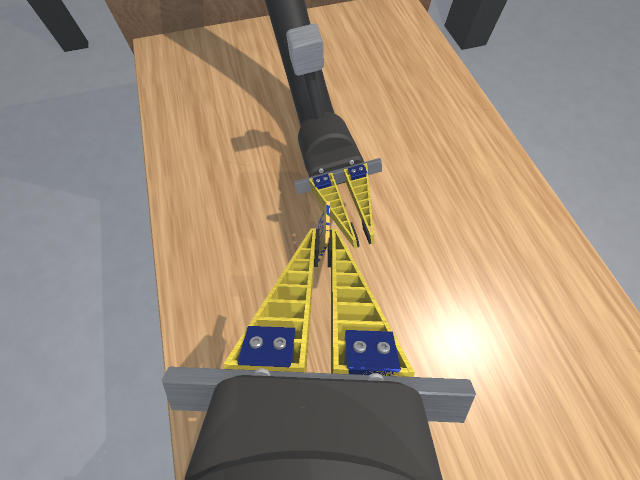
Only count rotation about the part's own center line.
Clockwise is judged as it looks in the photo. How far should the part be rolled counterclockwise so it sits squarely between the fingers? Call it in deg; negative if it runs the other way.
15

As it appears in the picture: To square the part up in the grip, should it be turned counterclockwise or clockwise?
counterclockwise
